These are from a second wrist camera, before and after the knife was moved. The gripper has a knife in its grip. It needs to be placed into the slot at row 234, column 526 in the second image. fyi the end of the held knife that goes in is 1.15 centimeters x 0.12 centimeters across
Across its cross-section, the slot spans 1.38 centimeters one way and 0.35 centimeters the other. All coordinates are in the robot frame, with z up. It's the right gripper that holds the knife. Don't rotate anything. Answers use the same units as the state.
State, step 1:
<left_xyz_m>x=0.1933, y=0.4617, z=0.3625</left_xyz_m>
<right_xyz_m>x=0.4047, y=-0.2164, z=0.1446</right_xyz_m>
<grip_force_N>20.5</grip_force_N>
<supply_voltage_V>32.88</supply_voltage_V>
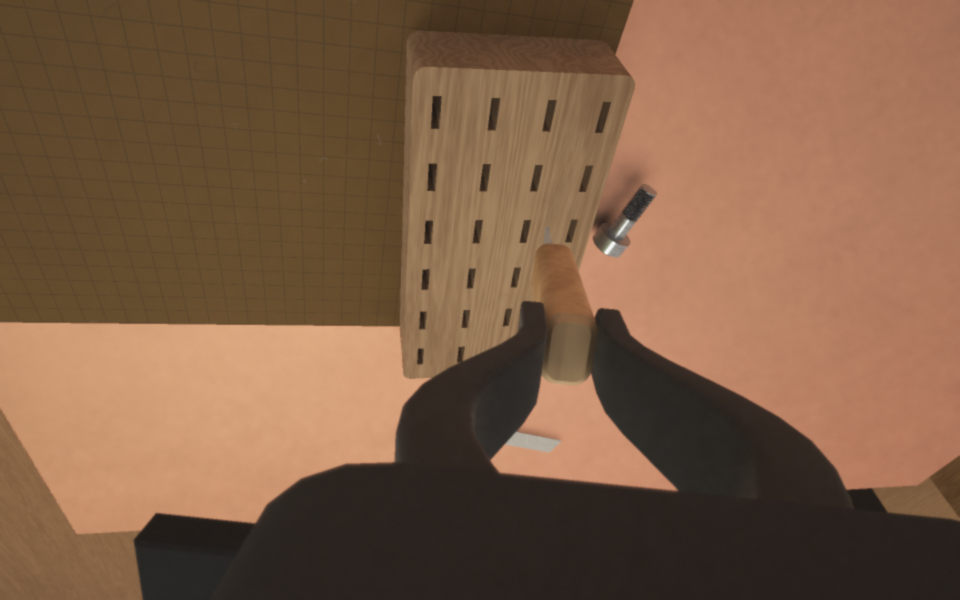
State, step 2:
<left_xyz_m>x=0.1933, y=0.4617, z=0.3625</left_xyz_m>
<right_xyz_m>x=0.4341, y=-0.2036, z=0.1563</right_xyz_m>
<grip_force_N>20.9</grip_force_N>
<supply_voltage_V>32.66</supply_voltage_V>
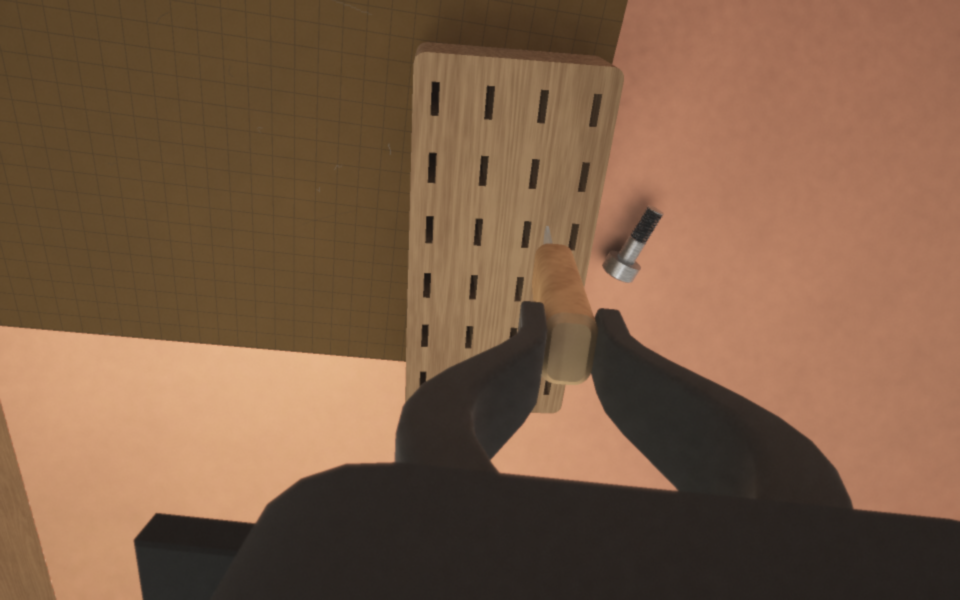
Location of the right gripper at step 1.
x=0.4047, y=-0.2164, z=0.1446
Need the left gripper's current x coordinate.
0.1933
